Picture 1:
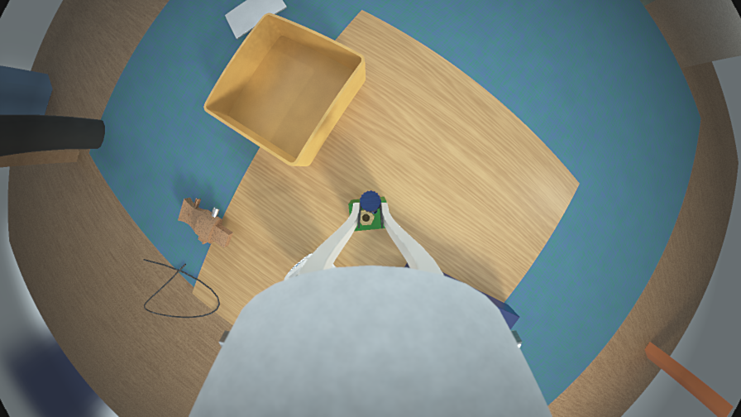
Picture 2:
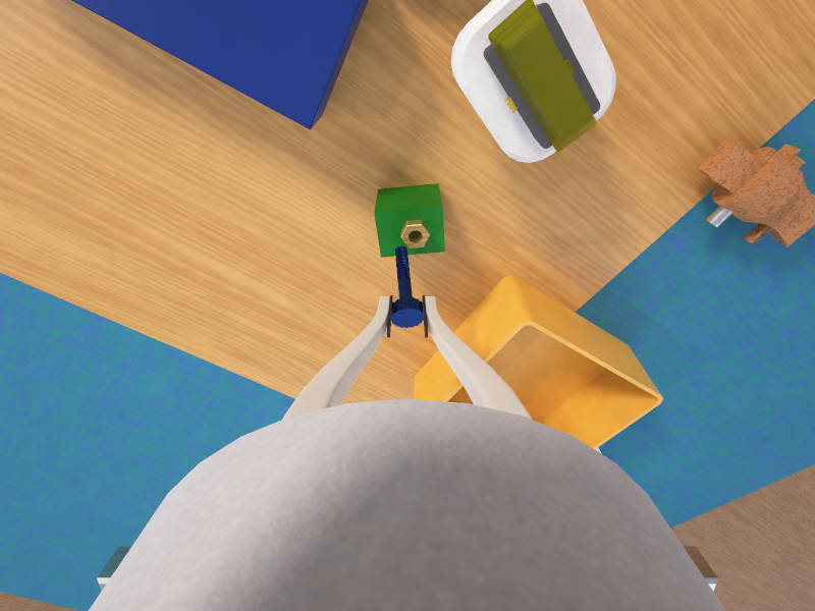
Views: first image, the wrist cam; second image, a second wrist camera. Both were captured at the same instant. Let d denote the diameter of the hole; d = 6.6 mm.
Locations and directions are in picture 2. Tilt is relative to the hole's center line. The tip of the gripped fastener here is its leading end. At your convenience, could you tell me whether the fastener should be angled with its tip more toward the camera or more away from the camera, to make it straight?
Away
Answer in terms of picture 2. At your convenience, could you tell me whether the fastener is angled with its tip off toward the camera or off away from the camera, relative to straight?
Toward
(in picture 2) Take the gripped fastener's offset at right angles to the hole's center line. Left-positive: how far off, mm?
6.8 mm
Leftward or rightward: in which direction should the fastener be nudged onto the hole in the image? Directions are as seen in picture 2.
Rightward
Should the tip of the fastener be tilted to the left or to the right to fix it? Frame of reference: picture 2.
The tip should be tilted to the right.
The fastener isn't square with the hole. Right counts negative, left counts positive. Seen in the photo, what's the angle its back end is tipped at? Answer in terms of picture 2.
-4°
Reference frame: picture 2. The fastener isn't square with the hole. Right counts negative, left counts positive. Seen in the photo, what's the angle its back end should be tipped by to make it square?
4°
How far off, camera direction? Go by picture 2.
6.5 mm too far from the camera.
